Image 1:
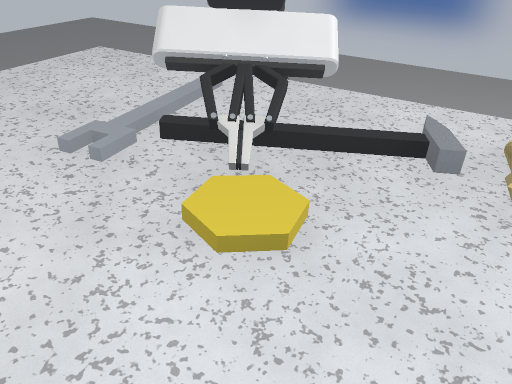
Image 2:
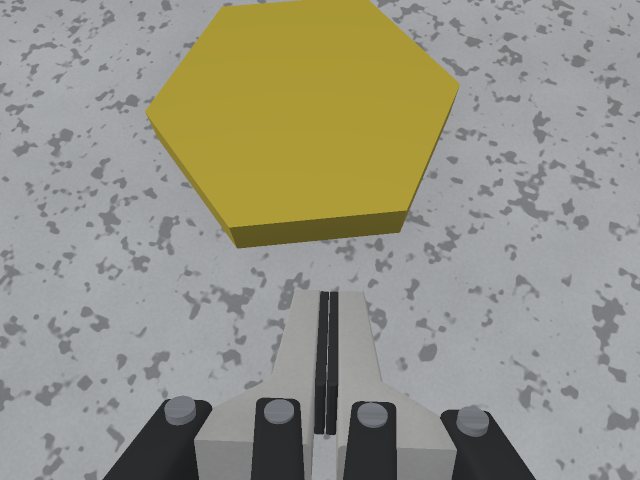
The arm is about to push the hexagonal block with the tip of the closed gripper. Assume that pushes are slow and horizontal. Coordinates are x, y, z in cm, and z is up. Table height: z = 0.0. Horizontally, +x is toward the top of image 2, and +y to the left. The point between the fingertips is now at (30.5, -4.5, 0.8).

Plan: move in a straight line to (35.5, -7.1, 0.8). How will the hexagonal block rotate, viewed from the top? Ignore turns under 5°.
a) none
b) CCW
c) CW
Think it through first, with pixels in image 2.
The push goes from (328, 313) to (425, 134).
In image 2, it goes mostly up.
The center of mass is at (305, 112). Projected to the push's height, it's at (304, 108).
The push's line passes right of the center of mass.
Pushing up, right of the center of mass, turns it counterclockwise.
Answer: b

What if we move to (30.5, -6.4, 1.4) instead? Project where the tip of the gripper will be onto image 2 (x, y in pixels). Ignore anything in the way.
(417, 304)

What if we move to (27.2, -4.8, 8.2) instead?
(379, 460)
